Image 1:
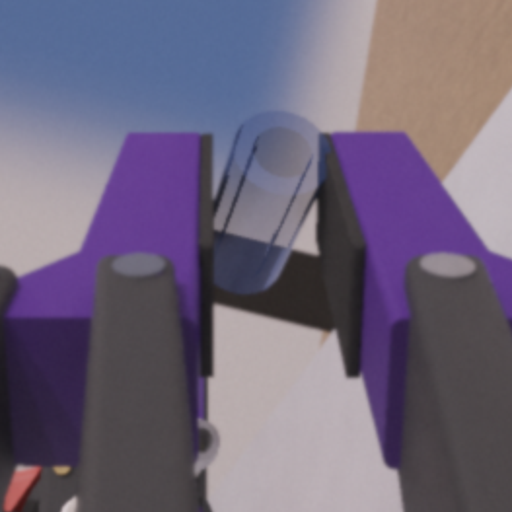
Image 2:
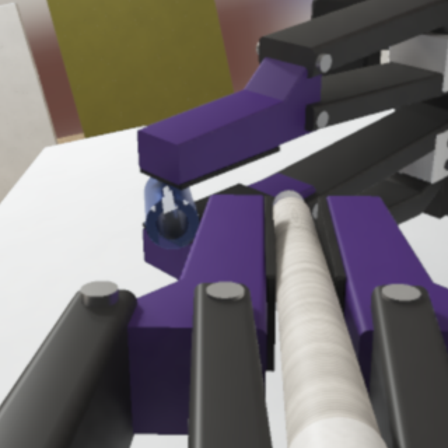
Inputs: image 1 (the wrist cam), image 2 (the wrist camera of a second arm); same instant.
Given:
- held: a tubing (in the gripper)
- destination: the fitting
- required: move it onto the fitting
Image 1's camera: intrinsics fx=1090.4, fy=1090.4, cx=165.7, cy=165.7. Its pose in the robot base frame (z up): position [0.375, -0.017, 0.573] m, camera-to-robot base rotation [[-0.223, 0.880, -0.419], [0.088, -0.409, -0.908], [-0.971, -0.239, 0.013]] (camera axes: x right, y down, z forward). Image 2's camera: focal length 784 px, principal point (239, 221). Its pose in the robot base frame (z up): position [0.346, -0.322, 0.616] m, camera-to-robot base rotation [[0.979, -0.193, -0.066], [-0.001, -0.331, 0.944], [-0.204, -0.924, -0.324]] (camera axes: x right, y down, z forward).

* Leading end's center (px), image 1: (240, 256)
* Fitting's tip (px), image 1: (200, 439)
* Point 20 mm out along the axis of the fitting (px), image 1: (242, 413)
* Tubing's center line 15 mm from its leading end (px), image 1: (261, 203)
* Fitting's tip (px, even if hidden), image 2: (288, 203)
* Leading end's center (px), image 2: (172, 224)
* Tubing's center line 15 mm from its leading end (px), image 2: (169, 205)
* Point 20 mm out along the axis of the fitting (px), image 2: (285, 187)
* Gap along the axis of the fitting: 1.1 mm
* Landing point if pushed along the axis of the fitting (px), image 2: (171, 225)
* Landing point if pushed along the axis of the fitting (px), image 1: (237, 258)

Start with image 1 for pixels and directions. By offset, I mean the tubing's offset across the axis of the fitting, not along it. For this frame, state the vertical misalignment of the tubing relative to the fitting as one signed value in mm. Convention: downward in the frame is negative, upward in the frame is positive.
+25.2 mm

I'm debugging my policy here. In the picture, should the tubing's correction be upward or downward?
Downward

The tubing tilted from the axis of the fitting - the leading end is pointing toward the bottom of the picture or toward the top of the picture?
Down

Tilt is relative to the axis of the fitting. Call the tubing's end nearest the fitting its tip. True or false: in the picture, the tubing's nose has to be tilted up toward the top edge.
True

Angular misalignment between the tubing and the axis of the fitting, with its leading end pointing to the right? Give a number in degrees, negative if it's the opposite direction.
4.3

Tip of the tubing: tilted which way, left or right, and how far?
4.3° to the right
